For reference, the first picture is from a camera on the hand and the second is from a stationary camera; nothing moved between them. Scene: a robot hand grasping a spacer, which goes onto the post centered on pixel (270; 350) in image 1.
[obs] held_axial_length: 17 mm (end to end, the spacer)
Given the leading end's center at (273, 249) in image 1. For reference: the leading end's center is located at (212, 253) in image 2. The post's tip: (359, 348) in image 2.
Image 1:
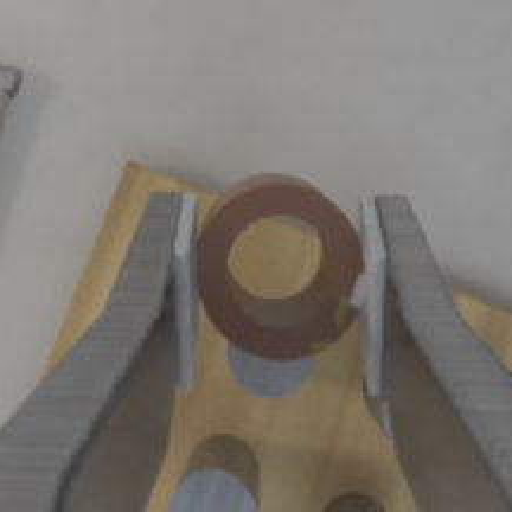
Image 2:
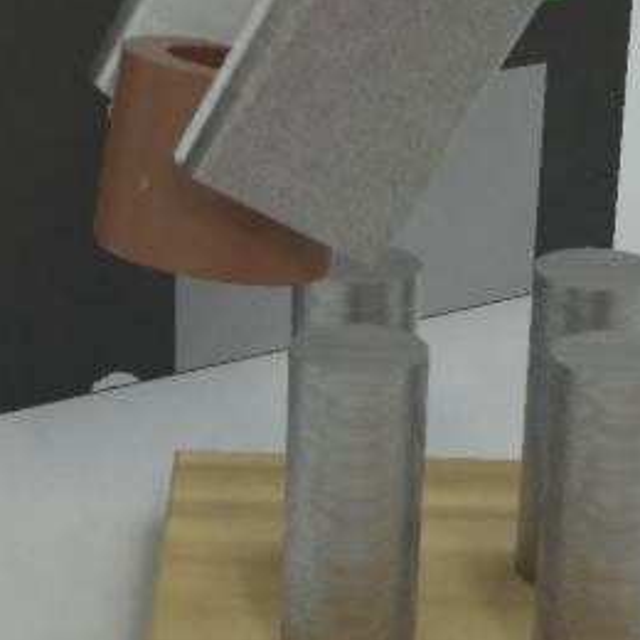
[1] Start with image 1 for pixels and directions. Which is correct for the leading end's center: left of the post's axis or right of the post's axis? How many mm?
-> Right, 1 mm

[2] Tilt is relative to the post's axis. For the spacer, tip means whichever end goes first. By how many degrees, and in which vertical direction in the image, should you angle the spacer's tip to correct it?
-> 10° down

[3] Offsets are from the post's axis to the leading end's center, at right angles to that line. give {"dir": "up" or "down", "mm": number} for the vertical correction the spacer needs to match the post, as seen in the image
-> {"dir": "down", "mm": 14}

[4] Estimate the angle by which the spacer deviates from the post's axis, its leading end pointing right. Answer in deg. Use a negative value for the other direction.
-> -3

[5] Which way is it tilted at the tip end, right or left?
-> left
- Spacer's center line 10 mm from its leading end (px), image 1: (277, 261)
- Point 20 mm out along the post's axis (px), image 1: (270, 363)
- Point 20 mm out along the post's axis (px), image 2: (367, 129)
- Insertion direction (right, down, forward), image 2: [0.00, 0.92, 0.40]
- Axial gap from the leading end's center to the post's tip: 10 mm
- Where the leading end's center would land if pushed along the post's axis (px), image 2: (210, 361)
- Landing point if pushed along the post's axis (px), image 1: (272, 251)
